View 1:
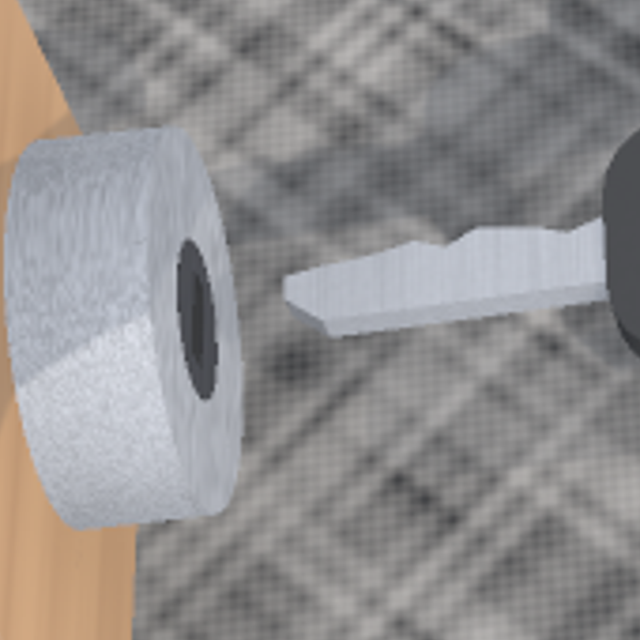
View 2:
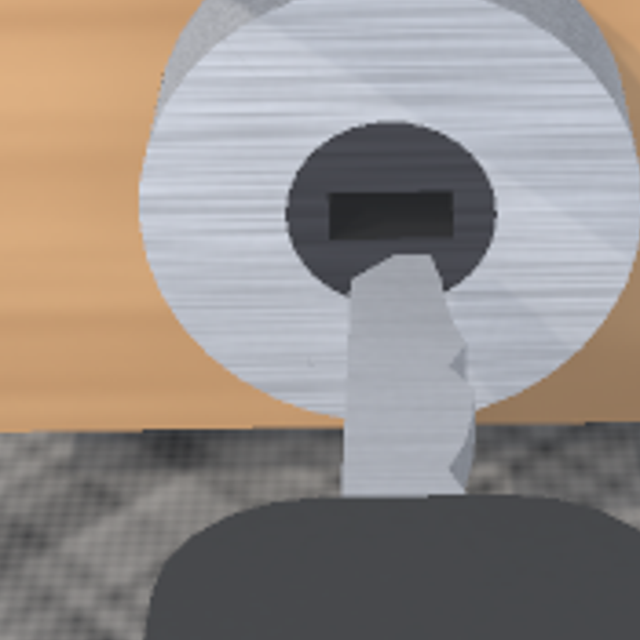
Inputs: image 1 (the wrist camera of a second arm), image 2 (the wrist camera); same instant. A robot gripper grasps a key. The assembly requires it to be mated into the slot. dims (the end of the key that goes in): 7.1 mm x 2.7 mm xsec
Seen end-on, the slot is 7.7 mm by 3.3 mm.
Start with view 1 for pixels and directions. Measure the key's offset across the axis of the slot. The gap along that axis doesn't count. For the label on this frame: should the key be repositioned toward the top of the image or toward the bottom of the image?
Bottom
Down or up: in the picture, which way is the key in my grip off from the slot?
up
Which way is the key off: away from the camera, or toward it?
away
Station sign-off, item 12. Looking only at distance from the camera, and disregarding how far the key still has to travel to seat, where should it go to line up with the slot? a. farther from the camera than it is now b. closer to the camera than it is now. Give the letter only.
b
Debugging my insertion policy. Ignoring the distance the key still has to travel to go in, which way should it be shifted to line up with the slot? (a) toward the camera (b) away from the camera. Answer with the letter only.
a
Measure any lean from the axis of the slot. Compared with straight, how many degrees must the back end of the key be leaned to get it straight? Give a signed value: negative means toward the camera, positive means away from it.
+2.1°
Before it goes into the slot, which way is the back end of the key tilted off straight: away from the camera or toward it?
The back end is tilted 2.1° toward the camera.
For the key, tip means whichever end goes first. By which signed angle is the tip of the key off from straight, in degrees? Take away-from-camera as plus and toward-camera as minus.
+2.1°
